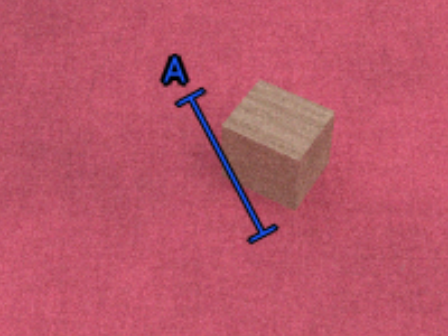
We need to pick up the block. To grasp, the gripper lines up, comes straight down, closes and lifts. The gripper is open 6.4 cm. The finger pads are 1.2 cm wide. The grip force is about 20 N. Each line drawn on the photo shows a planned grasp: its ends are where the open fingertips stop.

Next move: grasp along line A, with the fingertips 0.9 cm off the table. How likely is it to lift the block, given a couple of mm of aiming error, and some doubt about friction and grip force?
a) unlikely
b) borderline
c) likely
a
